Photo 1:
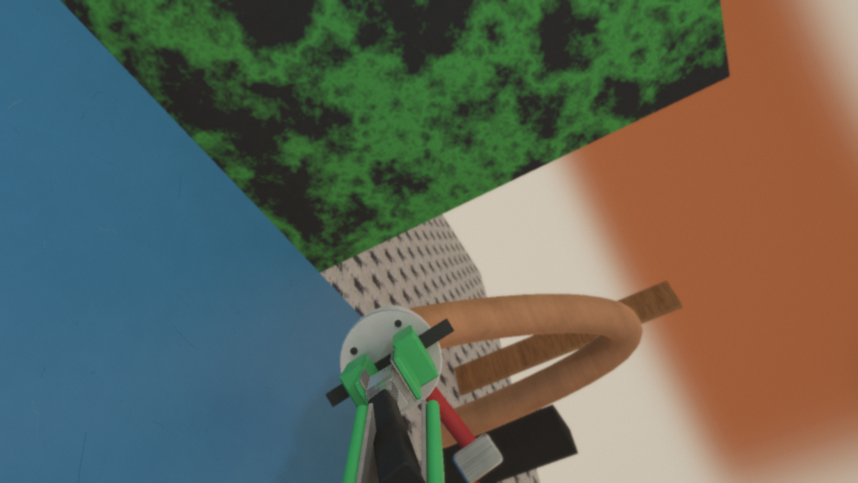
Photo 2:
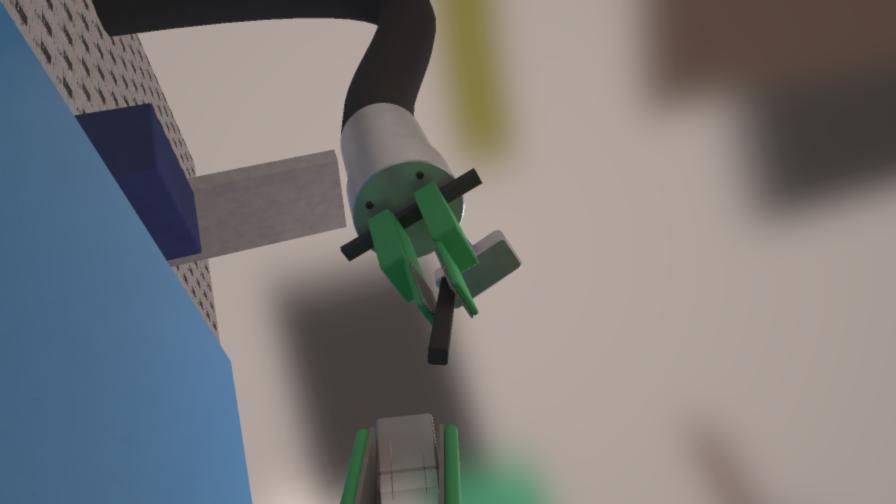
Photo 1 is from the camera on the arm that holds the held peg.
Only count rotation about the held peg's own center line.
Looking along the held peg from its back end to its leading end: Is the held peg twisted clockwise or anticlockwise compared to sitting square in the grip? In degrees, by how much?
Anticlockwise, 32°

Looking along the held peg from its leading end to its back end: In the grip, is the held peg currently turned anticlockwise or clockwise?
Clockwise
